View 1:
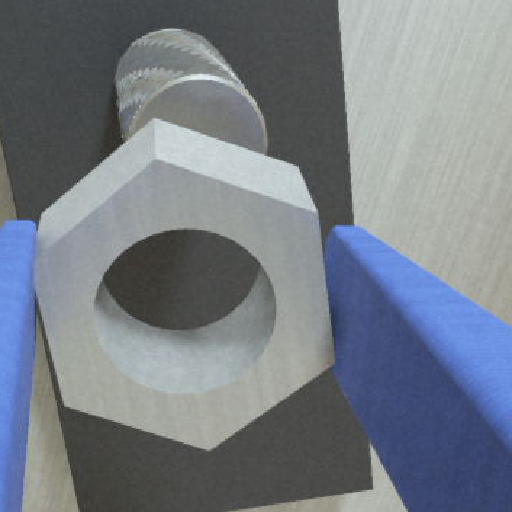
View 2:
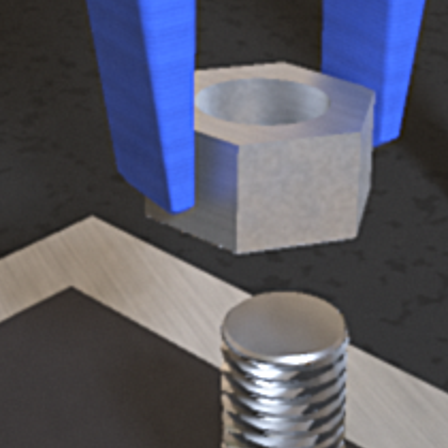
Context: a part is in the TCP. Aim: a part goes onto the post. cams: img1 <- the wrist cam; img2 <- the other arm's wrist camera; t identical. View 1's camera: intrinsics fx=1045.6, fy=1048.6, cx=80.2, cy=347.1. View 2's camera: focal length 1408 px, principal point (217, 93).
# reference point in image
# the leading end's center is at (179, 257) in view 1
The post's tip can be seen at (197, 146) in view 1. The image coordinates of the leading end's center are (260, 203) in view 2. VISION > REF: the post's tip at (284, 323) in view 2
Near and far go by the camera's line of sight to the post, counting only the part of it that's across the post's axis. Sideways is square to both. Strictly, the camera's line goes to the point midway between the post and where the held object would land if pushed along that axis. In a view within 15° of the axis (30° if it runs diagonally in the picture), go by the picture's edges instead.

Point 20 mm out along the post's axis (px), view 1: (220, 199)
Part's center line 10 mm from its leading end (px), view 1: (183, 298)
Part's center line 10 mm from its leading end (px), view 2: (262, 128)
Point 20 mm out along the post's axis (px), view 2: (286, 178)
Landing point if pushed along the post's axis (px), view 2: (260, 286)
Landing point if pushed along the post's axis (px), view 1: (169, 221)

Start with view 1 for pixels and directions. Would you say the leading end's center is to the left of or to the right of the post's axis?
Left

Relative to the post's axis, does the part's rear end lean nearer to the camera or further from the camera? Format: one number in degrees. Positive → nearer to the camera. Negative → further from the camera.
-1

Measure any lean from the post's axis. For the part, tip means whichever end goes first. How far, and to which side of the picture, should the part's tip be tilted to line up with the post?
4° to the left

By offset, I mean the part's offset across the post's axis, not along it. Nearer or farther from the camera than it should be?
farther

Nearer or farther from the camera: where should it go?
nearer
